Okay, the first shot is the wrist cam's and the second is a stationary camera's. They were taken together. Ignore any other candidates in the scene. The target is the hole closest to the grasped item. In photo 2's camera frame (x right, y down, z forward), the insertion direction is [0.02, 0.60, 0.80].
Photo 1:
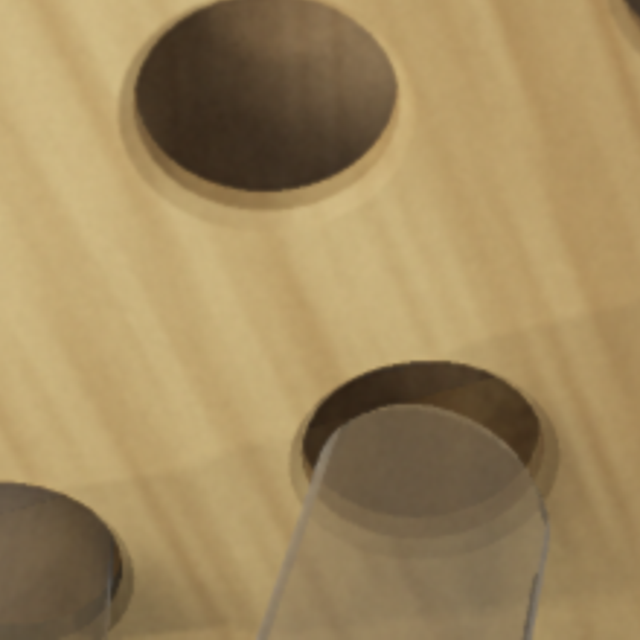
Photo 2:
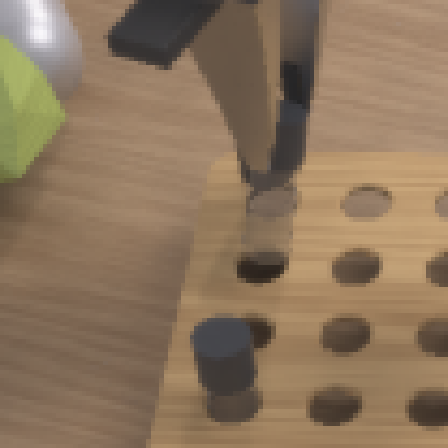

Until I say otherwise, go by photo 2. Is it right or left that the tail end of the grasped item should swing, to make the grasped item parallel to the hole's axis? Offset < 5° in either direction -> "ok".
Left

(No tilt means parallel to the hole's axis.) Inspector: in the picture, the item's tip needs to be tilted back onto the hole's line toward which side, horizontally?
Right

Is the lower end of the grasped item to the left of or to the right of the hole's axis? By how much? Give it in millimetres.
Right, 2 mm

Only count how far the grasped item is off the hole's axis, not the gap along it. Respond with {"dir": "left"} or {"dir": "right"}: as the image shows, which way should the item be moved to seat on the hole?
{"dir": "left"}

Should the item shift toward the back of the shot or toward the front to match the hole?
Toward the back

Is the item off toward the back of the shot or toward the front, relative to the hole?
Toward the front

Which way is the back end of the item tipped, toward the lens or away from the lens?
Away from the lens
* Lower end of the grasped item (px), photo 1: (434, 493)
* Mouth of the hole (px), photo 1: (424, 462)
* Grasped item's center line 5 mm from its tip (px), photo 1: (413, 570)
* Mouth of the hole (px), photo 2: (260, 264)
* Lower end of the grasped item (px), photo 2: (266, 255)
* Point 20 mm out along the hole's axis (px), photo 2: (250, 204)
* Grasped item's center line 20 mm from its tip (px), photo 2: (272, 184)
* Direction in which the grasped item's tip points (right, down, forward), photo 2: [-0.17, 0.78, 0.61]
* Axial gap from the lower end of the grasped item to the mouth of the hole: 4 mm
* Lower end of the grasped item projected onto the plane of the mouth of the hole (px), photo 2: (268, 266)
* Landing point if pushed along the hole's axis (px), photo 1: (426, 431)

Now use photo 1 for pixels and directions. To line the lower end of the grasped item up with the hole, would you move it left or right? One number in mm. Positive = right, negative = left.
0
